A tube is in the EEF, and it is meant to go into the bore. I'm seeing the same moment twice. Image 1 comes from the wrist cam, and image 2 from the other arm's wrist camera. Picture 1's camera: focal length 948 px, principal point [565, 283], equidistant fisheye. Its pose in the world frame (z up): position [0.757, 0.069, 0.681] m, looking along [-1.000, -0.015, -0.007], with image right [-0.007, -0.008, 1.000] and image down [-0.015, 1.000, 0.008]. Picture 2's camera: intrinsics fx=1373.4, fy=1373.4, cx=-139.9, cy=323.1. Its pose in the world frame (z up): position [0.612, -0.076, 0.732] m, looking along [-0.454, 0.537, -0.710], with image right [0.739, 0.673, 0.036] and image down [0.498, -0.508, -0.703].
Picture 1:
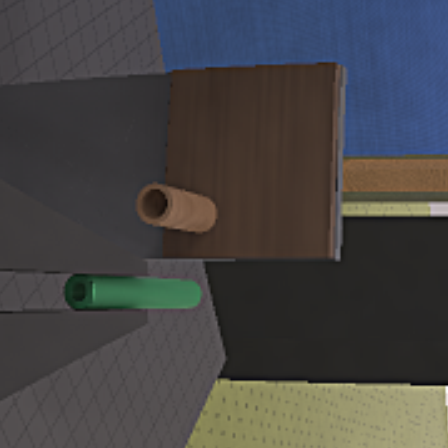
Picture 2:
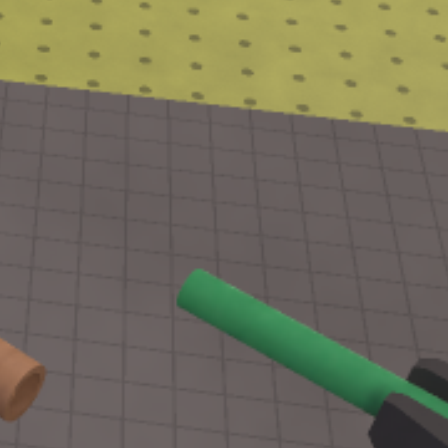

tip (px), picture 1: [188, 293]
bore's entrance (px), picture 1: [154, 203]
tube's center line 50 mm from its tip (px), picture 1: [87, 292]
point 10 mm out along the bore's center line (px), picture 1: [136, 199]
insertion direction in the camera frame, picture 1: [0.01, 0.02, 1.00]
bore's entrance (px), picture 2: [25, 393]
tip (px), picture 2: [189, 287]
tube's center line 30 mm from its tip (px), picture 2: [374, 390]
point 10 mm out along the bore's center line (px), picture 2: [78, 429]
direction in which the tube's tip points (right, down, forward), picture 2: [-0.74, -0.48, 0.47]
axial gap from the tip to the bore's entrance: 11.4 mm
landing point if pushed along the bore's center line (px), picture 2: [125, 250]
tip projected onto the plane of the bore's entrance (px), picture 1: [206, 294]
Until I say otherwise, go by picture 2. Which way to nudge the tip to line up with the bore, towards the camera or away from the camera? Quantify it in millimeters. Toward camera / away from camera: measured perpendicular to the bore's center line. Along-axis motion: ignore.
towards, 3.9 mm
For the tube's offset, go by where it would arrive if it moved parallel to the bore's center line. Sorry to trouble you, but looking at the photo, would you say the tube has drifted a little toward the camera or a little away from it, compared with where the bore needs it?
away
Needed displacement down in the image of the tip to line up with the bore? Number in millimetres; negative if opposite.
26.2
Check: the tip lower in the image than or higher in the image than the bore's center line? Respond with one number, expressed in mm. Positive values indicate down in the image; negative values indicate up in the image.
-26.2
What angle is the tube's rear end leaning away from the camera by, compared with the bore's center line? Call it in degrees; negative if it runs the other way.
-1
